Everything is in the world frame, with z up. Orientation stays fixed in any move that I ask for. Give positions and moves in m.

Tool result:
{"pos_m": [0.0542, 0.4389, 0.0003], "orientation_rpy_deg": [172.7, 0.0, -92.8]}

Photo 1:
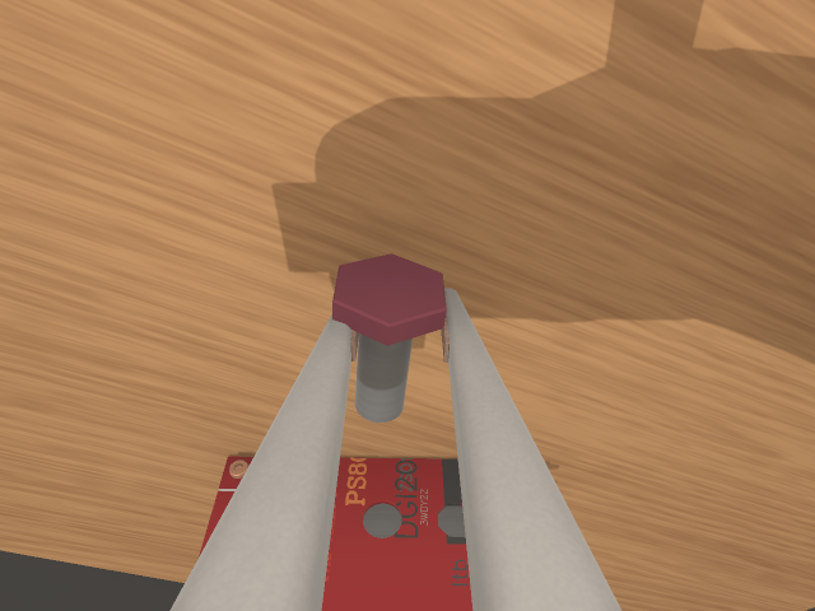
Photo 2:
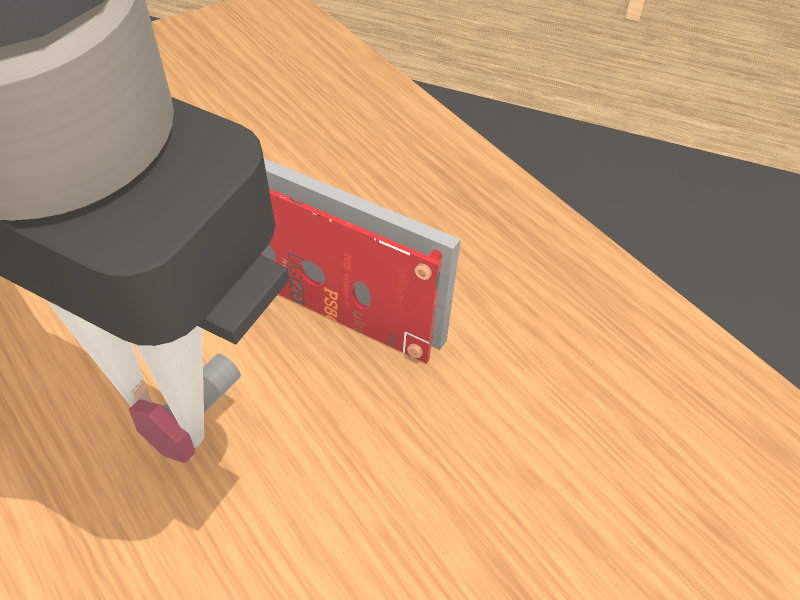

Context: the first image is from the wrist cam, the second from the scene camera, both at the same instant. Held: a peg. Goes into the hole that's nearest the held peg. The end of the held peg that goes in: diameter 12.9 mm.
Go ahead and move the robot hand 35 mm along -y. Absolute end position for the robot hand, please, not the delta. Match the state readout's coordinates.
[0.0542, 0.4039, 0.0003]
